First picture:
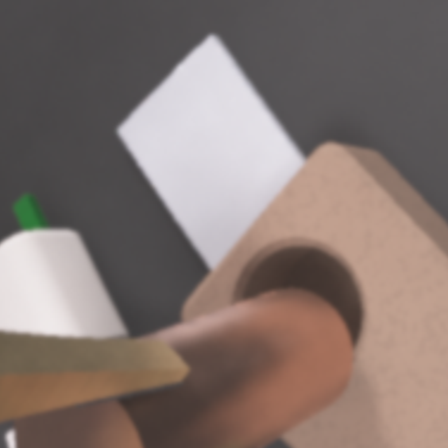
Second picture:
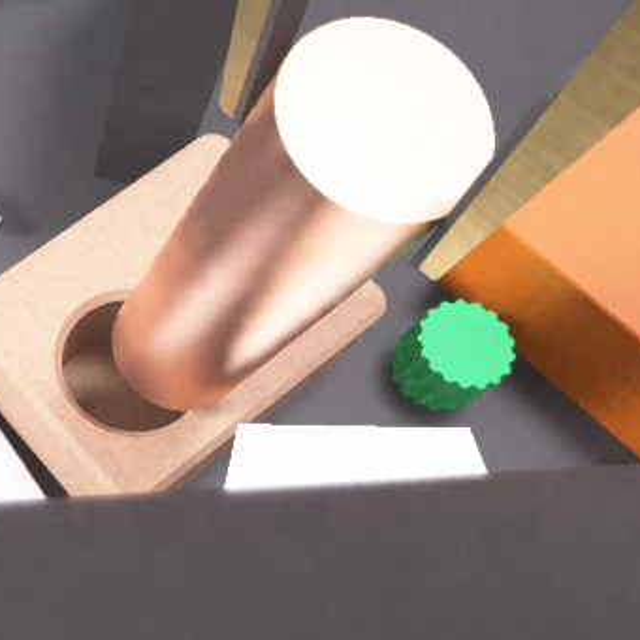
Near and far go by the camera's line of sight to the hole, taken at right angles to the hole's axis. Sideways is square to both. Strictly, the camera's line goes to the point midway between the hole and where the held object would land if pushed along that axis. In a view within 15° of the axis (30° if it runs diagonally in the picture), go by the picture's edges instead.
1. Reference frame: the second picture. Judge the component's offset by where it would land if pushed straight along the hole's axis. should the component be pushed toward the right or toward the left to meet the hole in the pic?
toward the left
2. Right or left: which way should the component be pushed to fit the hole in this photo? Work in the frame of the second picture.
It should be pushed to the left.
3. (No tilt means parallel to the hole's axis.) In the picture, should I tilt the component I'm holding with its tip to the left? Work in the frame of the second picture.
No
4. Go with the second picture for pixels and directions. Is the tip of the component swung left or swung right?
It's swung left.
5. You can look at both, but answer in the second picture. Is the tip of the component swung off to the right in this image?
No.
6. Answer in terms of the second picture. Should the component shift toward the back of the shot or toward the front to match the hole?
Toward the front
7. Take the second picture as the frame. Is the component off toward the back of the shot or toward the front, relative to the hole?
Toward the back
